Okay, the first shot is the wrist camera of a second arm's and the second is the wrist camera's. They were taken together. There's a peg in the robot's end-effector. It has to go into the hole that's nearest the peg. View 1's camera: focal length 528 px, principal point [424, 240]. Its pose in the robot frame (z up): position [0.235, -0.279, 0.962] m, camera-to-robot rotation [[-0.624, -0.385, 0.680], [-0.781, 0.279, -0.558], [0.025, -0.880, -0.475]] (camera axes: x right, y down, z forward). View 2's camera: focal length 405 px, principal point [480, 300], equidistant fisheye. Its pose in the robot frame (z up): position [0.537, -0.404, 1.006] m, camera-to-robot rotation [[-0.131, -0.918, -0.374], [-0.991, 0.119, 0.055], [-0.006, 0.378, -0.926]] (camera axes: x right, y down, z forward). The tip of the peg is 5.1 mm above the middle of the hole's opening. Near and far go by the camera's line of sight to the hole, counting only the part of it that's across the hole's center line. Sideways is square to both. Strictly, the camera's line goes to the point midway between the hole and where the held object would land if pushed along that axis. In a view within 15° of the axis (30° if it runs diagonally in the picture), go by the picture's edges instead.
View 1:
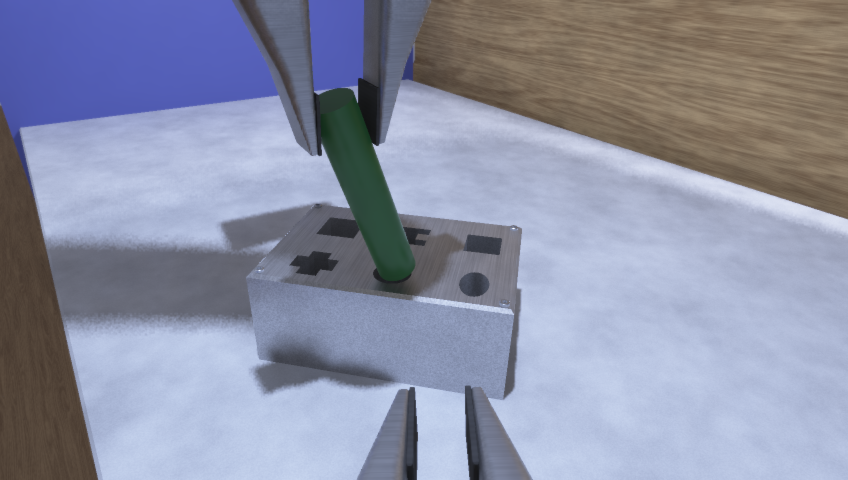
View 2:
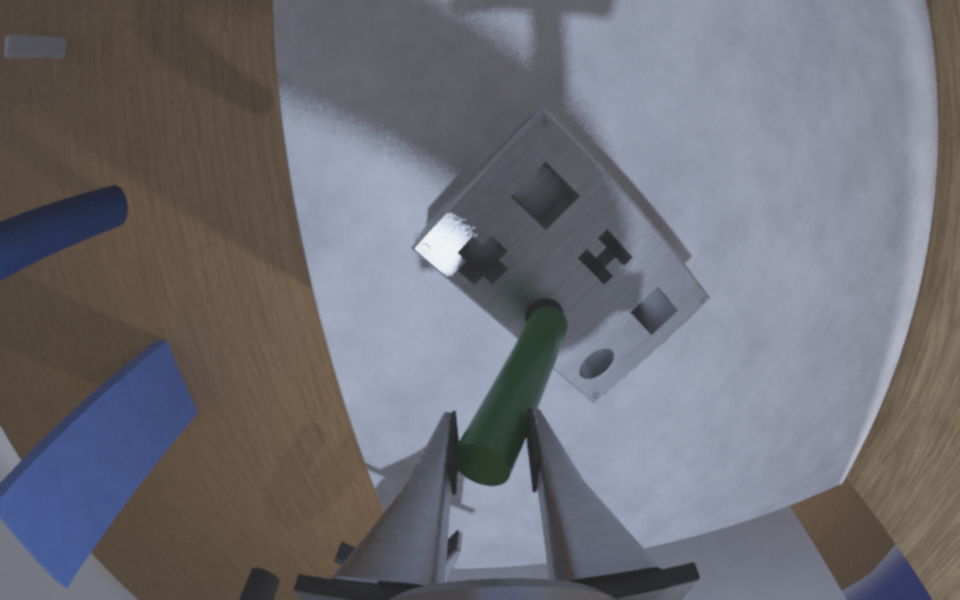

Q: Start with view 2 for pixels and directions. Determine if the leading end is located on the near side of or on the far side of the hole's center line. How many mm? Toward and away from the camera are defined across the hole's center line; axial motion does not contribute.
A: far side, 2.9 mm
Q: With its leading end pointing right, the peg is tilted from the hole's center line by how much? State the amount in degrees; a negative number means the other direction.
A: 20.6
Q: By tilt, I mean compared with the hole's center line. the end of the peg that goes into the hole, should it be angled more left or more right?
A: left
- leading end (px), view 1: [397, 266]
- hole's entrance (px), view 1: [392, 273]
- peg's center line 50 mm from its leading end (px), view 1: [369, 198]
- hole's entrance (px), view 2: [544, 316]
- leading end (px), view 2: [548, 324]
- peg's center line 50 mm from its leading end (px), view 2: [524, 377]
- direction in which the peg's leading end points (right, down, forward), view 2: [0.36, -0.42, 0.84]
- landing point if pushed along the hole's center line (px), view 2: [547, 320]
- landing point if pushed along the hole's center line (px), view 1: [397, 274]
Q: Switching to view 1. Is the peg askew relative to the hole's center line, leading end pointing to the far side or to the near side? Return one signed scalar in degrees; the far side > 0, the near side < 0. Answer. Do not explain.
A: 13.6
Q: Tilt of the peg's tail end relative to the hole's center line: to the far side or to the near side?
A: near side
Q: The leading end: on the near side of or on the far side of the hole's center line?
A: near side
